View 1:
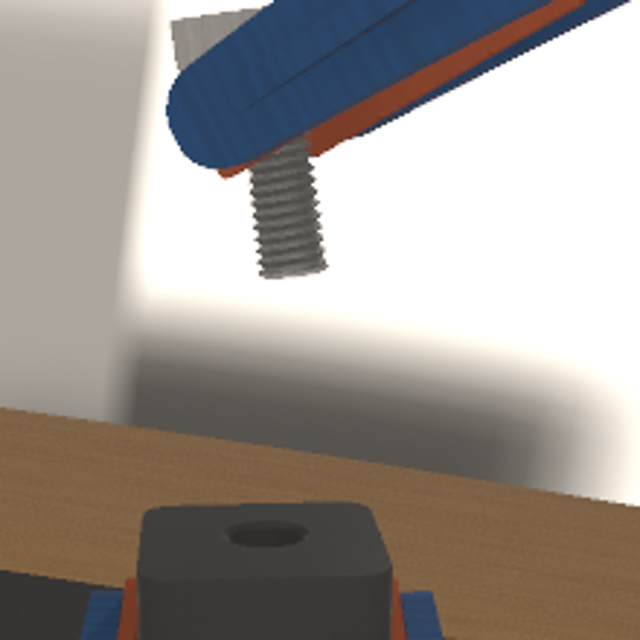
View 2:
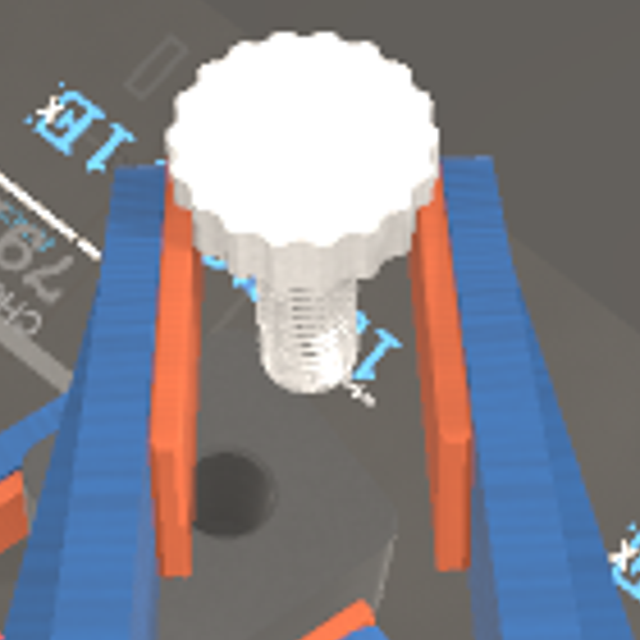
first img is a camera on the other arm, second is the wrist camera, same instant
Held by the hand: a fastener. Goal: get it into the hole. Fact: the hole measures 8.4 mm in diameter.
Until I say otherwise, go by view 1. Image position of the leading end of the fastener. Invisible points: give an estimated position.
(293, 272)
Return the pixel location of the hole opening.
(266, 533)
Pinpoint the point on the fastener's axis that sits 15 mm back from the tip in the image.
(276, 136)
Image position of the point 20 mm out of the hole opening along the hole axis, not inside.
(263, 355)
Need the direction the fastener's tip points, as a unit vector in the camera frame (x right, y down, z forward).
[0.14, 0.93, 0.34]
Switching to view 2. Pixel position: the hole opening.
(225, 492)
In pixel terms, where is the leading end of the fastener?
(308, 353)
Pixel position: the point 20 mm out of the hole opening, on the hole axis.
(231, 396)
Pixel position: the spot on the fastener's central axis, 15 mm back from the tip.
(306, 247)
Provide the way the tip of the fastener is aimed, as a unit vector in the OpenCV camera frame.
[0.04, 0.59, 0.81]
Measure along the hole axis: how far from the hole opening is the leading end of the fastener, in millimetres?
28.3 mm
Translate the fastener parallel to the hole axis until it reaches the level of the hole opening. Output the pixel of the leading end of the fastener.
(291, 494)
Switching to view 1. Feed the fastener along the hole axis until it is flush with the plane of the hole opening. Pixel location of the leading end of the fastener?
(295, 520)
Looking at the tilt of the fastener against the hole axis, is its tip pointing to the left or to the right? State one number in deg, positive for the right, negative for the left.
6
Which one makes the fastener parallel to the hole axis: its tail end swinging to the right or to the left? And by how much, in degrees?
6° right
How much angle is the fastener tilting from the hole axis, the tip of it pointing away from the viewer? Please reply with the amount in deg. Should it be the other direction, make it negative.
1
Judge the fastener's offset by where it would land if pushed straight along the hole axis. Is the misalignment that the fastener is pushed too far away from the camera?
Yes
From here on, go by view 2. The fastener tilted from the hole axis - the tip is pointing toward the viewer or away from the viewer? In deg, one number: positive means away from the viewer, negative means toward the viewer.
-5
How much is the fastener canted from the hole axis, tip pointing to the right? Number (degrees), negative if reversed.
4
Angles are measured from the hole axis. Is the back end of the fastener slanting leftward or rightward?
It slants leftward.
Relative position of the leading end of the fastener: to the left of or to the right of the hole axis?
Right
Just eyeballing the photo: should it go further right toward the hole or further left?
It should go further left.
